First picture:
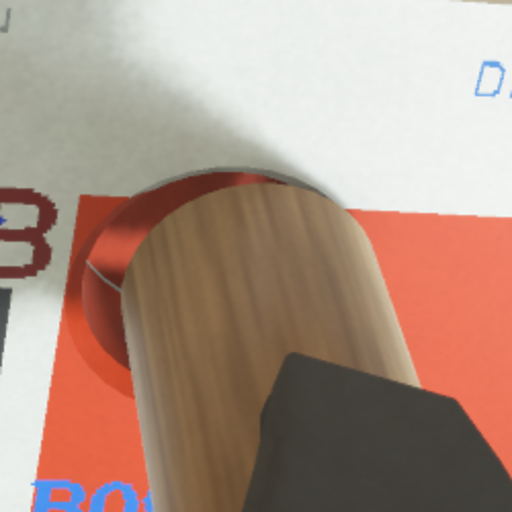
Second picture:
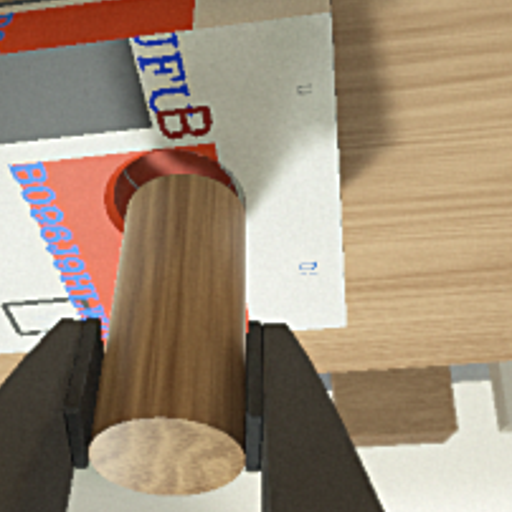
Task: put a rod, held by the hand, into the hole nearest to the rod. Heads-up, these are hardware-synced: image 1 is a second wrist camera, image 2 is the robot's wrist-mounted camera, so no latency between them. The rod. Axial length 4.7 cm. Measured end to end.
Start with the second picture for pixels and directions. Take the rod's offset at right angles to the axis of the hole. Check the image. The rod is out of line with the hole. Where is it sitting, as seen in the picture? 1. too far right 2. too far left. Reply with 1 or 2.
1
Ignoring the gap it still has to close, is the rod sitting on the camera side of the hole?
No
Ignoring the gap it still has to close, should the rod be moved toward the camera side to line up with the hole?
Yes
